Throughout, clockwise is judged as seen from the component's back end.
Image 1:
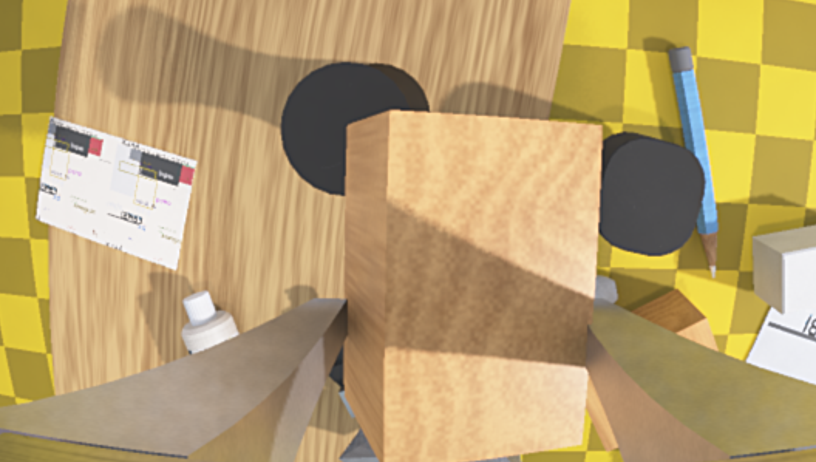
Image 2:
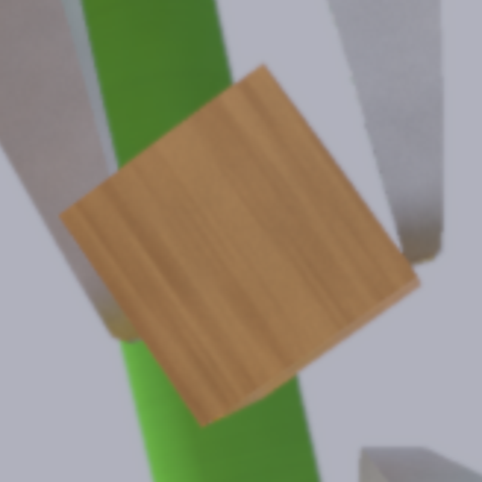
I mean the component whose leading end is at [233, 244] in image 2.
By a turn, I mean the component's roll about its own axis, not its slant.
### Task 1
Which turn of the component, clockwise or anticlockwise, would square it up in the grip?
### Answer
anticlockwise

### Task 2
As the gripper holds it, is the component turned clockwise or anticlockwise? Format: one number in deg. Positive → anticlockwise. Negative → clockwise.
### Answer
-20
